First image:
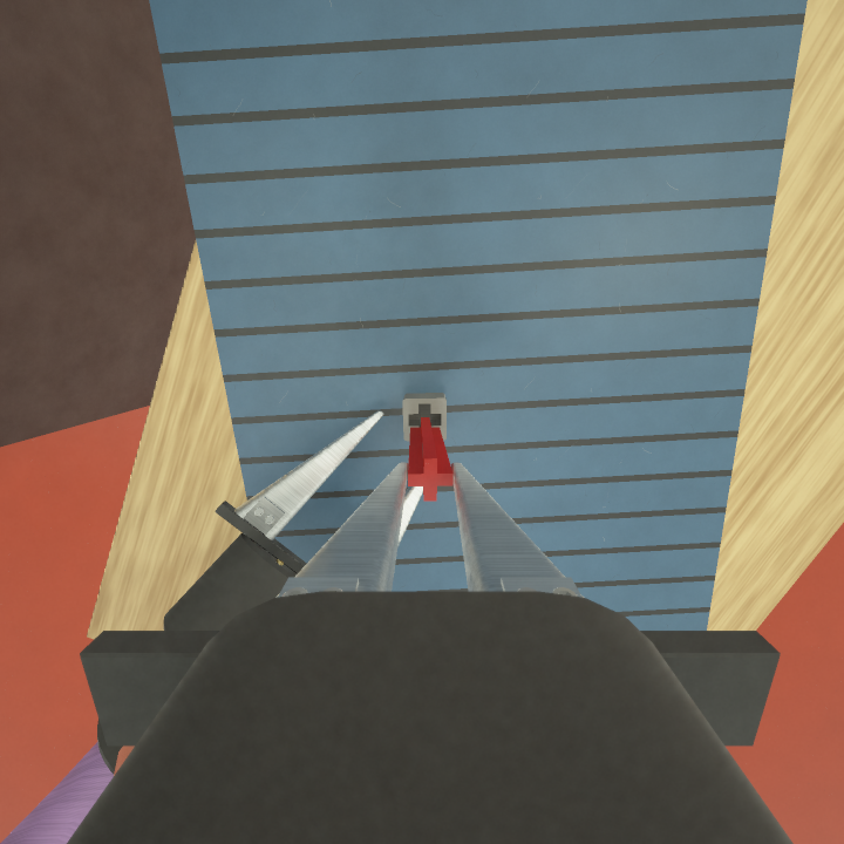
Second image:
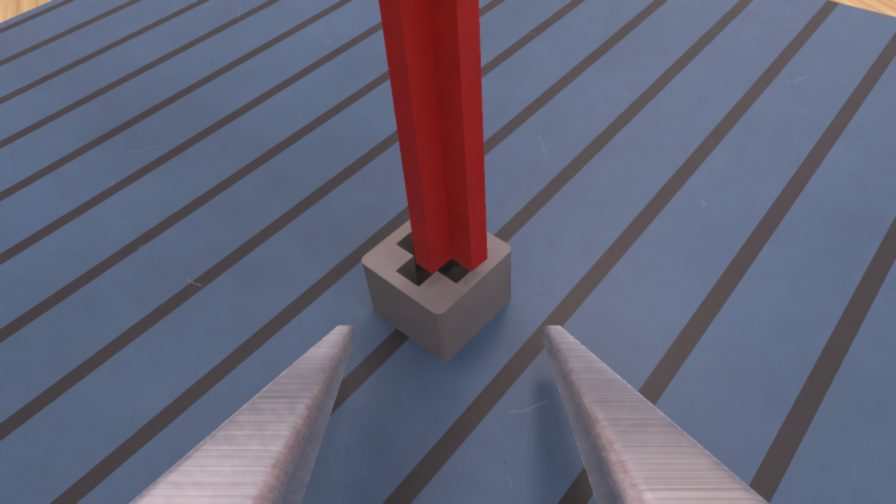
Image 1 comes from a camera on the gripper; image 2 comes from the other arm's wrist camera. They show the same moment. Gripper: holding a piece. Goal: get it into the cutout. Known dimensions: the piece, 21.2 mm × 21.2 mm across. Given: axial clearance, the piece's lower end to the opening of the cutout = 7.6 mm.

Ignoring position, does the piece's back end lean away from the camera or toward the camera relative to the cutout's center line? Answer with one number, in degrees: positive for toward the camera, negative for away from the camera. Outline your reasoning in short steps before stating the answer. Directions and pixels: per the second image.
If it were straight, the piece would be seen about 43° from end-on
It's seen about 46° from end-on
Its back end leans 46 - 43 = 3° away from the camera, so its tip points toward the camera
Answer: -3
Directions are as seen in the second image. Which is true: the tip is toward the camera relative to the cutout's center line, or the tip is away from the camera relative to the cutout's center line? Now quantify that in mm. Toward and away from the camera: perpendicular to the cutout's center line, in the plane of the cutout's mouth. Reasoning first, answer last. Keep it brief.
The second image: tip at (451, 247), cutout at (436, 254)
The first image: tip at (424, 431), cutout at (424, 419)
Let g be the gap along the axis, d the offset away from the second image's camera, and s the offset to the right in the second image
s ≈ 4.5 mm
In the second image it looks 1.4 mm out along the axis: 0.68 g + 0.74 d - 0.01 s = 1.4
In the first image it looks 8.3 mm out along the axis: 0.25 g - 0.74 d + 0.63 s = 8.3
Solving: g = 7.4 mm, d = -4.9 mm
Answer: toward, 4.9 mm
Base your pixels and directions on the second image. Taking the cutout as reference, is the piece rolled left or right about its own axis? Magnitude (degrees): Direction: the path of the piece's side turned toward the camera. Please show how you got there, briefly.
Across its tip, its midline runs from (424, 268) to (477, 227)
Matched to the cutout, that would run from (424, 268) to (476, 226)
So it's rolled about 2° left
Answer: left, 2°
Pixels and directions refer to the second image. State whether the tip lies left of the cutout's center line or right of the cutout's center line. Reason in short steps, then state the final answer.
Tip at (451, 247), cutout at (436, 254)
Gap along the axis ≈ 7.6 mm
Pushed straight in, it lands at (453, 265)
Its miss has a component of 15.7 px right
Scale that way ≈ 3.48 px/mm
Offset = 15.7 / 3.48 = 4.5 mm
Answer: right
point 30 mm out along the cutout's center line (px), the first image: (424, 431)
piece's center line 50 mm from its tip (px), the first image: (427, 452)
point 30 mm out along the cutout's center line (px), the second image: (426, 175)
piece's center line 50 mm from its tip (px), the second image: (437, 87)
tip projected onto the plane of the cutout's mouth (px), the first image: (425, 428)
